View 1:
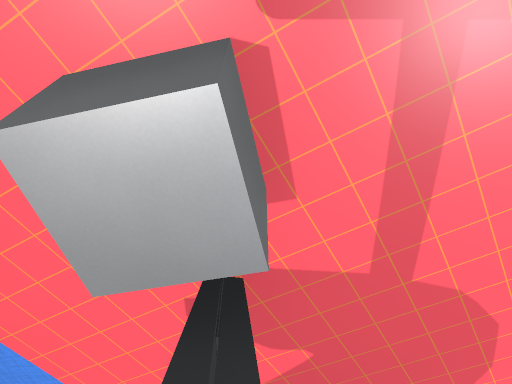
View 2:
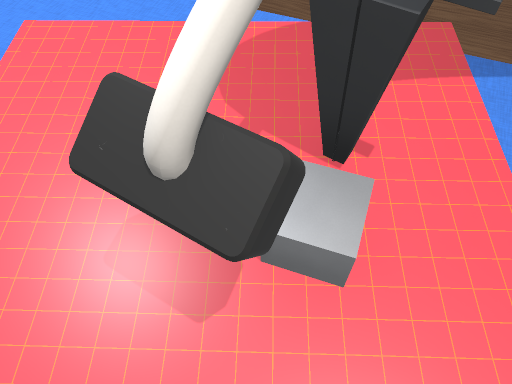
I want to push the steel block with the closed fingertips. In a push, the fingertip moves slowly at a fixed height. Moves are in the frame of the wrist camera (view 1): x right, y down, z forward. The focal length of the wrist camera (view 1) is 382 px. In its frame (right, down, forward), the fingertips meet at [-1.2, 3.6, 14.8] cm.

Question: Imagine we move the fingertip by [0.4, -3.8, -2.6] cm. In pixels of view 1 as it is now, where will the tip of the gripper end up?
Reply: [230, 186]

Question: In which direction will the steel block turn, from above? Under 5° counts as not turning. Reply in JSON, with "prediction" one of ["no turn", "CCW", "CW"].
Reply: {"prediction": "CCW"}
